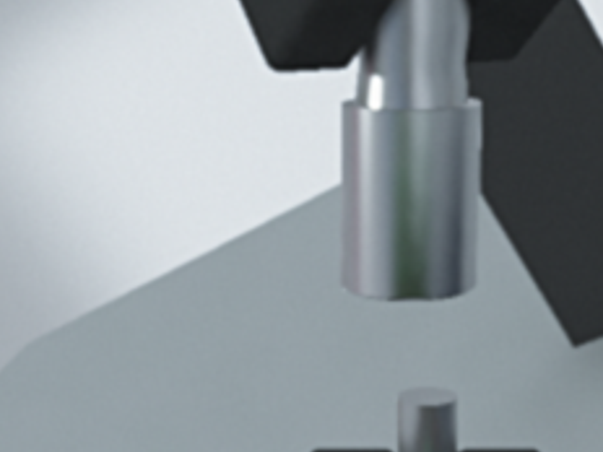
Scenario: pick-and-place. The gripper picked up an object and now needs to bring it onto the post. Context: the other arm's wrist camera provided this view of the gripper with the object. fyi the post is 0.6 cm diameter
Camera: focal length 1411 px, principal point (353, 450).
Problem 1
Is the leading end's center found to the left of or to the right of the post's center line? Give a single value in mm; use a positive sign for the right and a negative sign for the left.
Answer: -1.9
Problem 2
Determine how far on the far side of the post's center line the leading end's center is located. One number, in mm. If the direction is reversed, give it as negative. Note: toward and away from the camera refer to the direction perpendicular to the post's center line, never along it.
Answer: 3.0
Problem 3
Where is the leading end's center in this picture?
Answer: (408, 286)
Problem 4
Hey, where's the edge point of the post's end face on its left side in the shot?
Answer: (397, 395)
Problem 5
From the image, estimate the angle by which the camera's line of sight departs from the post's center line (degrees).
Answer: 72.6
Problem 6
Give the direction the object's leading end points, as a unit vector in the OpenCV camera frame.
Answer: [0.00, 0.94, 0.34]
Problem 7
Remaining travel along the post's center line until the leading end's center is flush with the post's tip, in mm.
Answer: 10.3 mm
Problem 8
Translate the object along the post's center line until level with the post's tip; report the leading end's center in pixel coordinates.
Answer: (408, 386)
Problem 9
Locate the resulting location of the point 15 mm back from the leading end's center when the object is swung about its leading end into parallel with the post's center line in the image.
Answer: (408, 130)
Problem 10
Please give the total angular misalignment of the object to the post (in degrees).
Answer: 0.7
